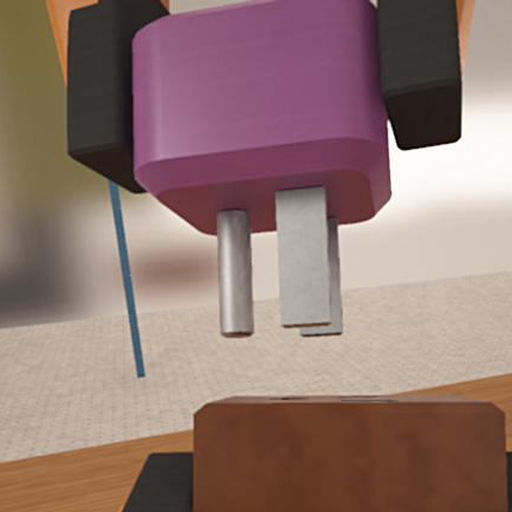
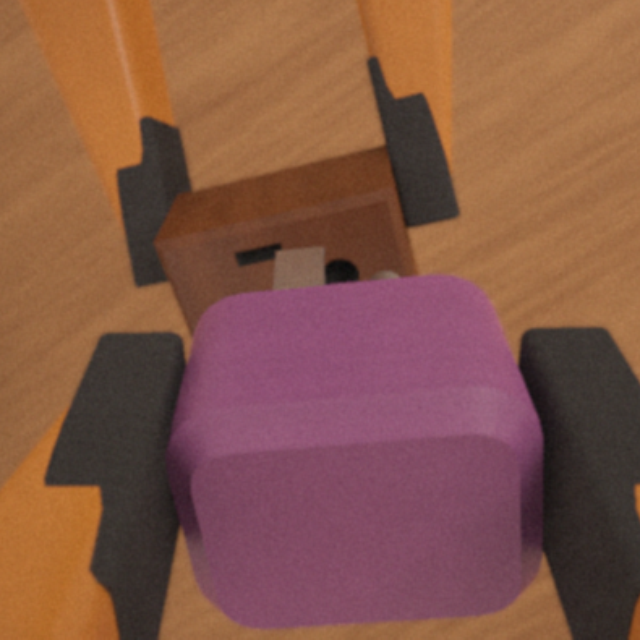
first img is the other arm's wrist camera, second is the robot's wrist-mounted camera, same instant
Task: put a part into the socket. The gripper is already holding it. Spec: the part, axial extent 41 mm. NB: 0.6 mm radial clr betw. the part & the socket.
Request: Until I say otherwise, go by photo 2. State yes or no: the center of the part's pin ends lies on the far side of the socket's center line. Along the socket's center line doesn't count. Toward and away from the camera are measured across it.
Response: No
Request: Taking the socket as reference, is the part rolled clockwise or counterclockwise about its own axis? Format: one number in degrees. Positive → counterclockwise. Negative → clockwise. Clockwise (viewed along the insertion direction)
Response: -9
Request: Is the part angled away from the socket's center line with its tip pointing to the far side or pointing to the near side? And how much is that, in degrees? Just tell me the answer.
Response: 1° to the near side
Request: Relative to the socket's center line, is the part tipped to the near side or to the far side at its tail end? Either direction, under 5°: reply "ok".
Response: ok
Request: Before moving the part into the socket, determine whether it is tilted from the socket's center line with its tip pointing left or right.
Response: Left
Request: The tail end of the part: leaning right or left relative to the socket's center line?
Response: Right
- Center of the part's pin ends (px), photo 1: (278, 334)
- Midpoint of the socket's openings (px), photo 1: (329, 398)
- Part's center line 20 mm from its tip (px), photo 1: (273, 194)
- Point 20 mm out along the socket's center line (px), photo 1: (328, 260)
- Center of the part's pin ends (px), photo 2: (342, 288)
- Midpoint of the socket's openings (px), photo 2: (303, 283)
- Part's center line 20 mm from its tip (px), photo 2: (349, 382)
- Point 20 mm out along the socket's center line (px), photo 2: (295, 364)
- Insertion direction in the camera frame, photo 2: [0.07, -0.38, 0.92]
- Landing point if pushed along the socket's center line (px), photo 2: (342, 256)
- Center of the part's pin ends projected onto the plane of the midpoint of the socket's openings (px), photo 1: (278, 399)
